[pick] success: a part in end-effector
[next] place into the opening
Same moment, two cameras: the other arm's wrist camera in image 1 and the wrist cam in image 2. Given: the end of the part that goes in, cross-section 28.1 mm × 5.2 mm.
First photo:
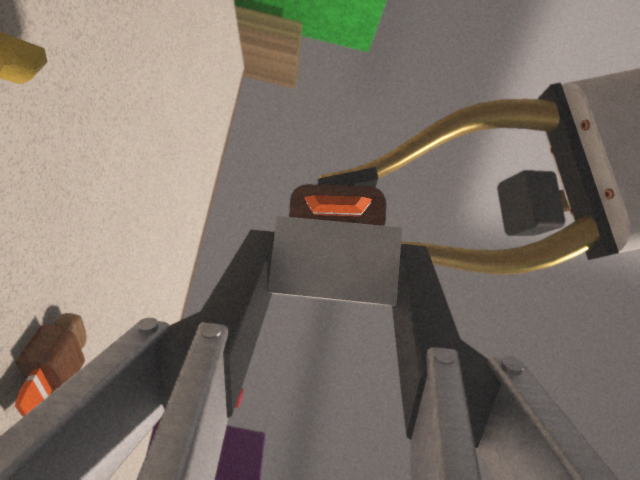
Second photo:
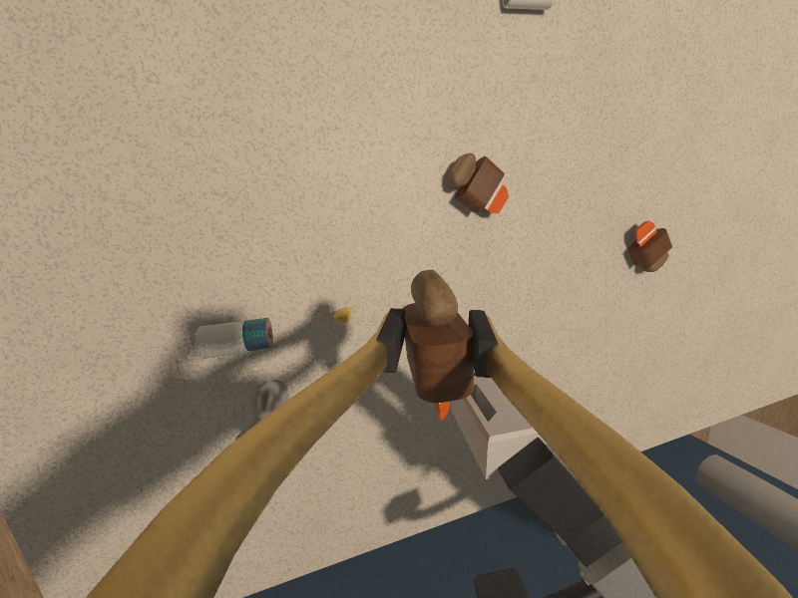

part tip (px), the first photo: (337, 200)
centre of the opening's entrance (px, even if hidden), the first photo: (330, 250)
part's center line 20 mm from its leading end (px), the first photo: (337, 209)
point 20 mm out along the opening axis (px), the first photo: (330, 256)
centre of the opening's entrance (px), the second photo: (479, 398)
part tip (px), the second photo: (438, 405)
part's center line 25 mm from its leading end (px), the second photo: (435, 359)
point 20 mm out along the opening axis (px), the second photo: (481, 361)
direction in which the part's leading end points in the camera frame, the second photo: [0.10, 0.93, 0.35]
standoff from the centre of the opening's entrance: 0.7 mm
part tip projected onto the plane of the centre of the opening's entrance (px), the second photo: (439, 406)
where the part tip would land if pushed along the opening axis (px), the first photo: (337, 200)

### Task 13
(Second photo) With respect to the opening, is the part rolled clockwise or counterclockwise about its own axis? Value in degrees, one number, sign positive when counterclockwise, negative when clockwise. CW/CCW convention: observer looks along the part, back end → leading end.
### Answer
-3

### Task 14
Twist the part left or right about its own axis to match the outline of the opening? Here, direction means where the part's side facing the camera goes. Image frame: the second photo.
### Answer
right

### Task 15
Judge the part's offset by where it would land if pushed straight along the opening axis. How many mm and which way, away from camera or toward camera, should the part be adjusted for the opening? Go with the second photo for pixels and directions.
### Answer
8.5 mm away from the camera.

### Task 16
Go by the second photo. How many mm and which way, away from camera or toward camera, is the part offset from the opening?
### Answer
8.5 mm toward the camera.

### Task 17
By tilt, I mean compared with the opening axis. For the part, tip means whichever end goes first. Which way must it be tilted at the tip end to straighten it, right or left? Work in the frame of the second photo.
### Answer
left

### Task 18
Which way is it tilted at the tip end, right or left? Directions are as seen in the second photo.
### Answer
right

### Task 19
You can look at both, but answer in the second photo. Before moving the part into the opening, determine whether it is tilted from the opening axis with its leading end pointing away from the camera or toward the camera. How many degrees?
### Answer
1° away

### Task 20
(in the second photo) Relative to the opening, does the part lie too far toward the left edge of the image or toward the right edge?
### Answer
It lies too far toward the left edge.

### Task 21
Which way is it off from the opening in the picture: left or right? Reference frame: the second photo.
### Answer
Left

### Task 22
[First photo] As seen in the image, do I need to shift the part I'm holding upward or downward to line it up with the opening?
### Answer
downward

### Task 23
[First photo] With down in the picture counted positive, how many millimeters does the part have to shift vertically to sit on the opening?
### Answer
20.3 mm
